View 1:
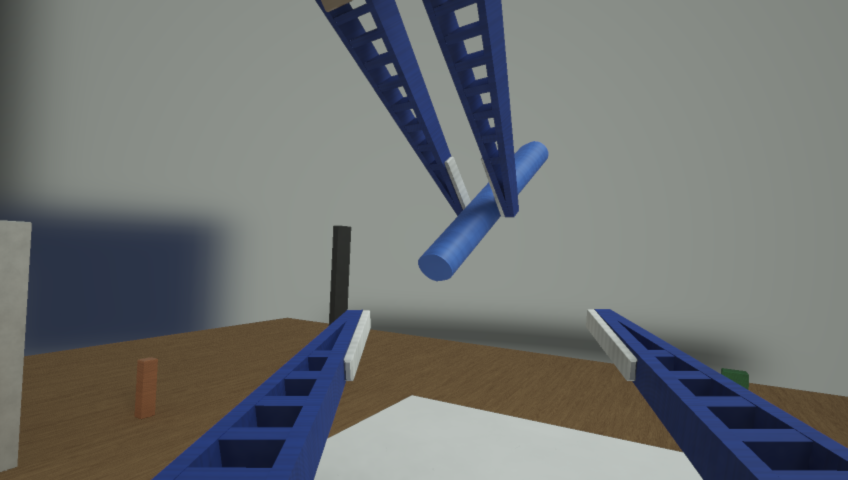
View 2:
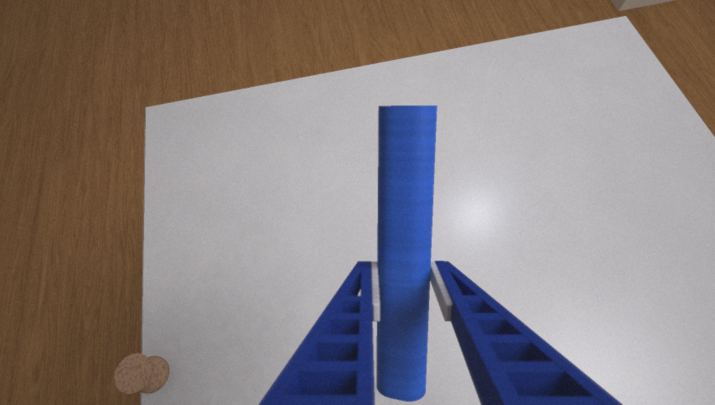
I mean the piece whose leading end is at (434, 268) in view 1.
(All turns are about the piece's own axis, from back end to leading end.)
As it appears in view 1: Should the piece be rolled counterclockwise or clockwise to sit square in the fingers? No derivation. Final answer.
clockwise

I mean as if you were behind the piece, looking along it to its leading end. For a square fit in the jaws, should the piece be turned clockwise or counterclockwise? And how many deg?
counterclockwise, 16°
